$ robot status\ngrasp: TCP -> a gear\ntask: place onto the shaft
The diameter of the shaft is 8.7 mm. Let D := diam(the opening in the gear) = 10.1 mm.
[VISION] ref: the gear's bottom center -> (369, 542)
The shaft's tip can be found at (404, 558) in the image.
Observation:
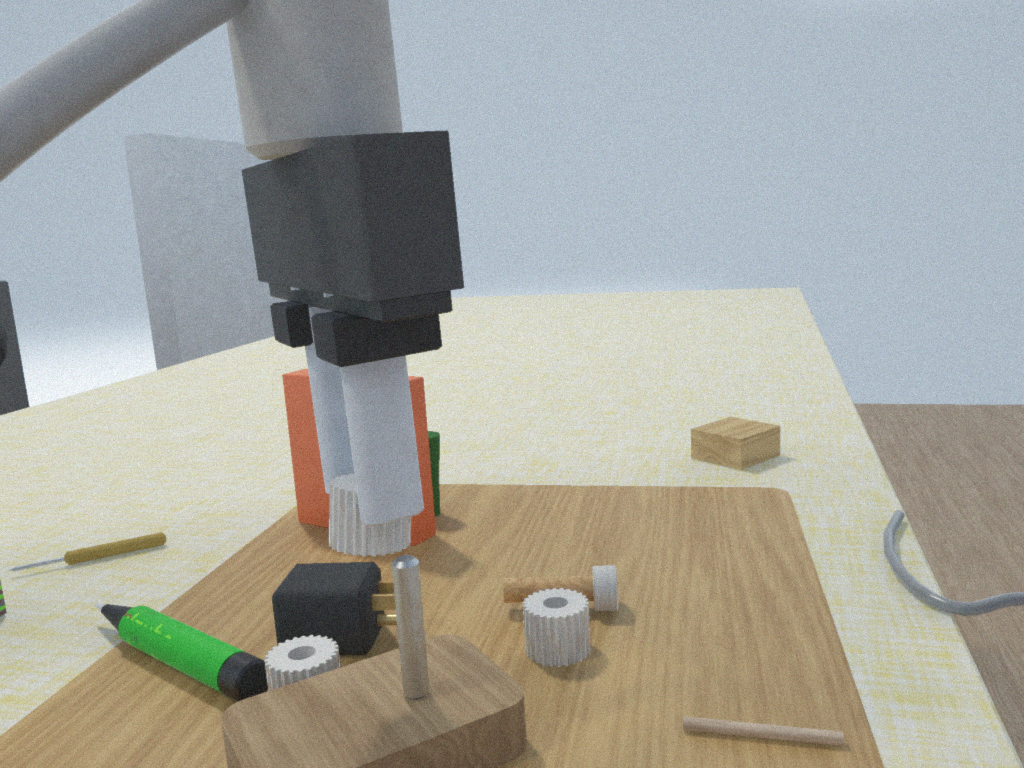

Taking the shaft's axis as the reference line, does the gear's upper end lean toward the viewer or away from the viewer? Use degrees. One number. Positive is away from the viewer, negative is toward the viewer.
2

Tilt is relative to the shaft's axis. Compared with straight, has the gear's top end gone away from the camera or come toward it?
Away

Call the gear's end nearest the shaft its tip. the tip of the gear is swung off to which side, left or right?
left

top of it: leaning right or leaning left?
right

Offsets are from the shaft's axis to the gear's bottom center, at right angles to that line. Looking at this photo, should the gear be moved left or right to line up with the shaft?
It should be moved right.

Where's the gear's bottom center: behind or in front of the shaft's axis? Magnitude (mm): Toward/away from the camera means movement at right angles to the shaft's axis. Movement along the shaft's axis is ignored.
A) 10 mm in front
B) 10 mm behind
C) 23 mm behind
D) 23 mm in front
B

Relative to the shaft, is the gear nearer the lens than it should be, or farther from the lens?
Farther
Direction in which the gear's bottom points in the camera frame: [-0.05, 0.99, 0.14]
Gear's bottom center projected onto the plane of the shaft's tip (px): (370, 551)
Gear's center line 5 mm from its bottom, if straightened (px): (368, 528)
